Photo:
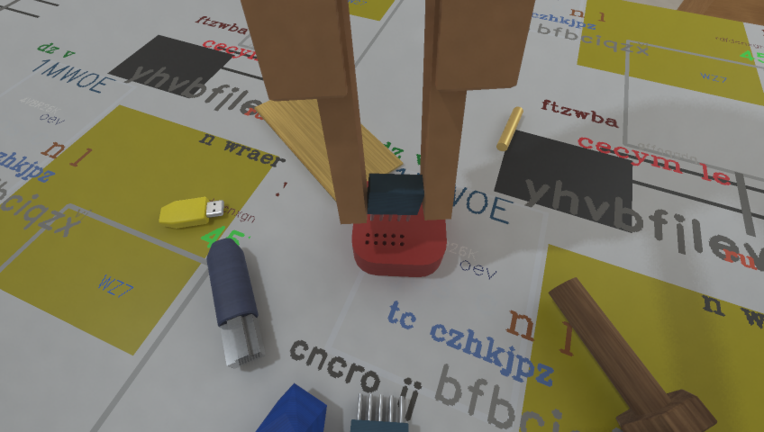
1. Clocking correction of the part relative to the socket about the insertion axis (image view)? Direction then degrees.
CW 4 deg
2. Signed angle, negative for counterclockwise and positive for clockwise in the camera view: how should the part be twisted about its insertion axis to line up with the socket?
4°
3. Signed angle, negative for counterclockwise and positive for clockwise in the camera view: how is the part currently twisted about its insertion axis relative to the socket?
-4°
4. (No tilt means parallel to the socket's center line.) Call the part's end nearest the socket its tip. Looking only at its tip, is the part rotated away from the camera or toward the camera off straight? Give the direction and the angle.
Away from the camera, 2°
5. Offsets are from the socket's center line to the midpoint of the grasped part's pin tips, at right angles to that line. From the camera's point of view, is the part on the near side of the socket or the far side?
The far side.
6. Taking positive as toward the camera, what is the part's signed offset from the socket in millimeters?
-5.4 mm
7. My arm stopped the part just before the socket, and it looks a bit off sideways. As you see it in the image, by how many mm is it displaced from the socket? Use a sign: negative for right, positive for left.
-1.7 mm
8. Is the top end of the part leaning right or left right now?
Right
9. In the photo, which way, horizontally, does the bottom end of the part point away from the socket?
Left
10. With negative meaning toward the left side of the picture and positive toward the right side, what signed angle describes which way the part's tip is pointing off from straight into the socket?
-5°
